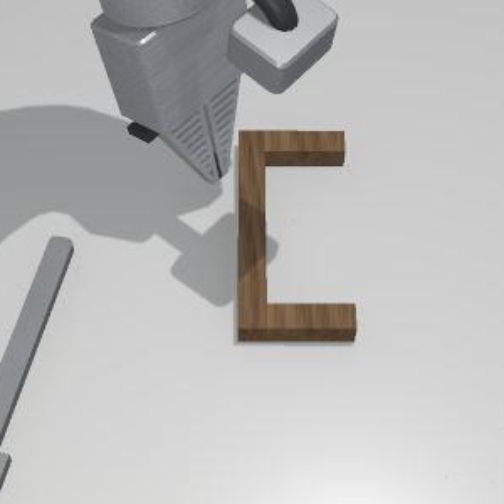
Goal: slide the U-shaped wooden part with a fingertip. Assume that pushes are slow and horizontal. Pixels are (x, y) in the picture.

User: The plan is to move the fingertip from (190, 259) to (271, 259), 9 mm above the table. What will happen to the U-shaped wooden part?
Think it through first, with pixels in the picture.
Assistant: In the picture, it goes mostly right.
The center of mass is at (274, 231).
The push's line passes below the center of mass.
Pushing right, below the center of mass, turns it counterclockwise.
Answer: It slides, and turns counterclockwise by about 15° (seen from above).
